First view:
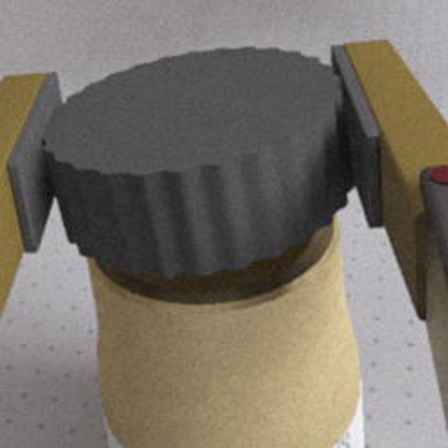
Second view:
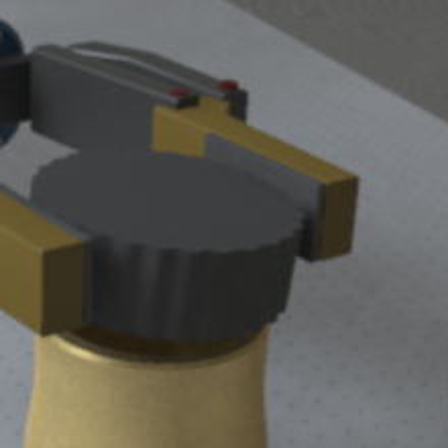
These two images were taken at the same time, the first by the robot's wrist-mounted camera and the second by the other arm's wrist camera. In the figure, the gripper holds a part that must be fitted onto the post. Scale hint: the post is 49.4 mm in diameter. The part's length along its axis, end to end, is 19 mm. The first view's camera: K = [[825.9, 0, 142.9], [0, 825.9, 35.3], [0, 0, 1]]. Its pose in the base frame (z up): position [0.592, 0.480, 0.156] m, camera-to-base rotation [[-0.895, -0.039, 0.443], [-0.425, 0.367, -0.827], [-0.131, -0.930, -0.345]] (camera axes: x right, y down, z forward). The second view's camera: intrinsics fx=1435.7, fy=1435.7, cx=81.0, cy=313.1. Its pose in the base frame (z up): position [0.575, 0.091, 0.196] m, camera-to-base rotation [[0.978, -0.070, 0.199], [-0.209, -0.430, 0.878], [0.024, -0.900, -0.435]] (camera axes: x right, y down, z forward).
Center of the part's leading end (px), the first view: (205, 190)
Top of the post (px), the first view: (209, 224)
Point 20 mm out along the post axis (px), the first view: (198, 133)
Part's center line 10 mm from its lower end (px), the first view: (196, 143)
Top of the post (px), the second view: (152, 311)
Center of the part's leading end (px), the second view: (155, 279)
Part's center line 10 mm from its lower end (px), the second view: (161, 235)
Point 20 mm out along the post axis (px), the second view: (157, 224)
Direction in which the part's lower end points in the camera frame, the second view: [-0.11, 0.89, 0.43]
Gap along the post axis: 7.6 mm
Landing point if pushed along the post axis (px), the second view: (153, 312)
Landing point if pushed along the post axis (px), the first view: (209, 223)
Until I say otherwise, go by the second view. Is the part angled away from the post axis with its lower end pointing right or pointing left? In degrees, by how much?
Left, 5°
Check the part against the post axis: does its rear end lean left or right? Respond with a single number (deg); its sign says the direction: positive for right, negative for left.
5
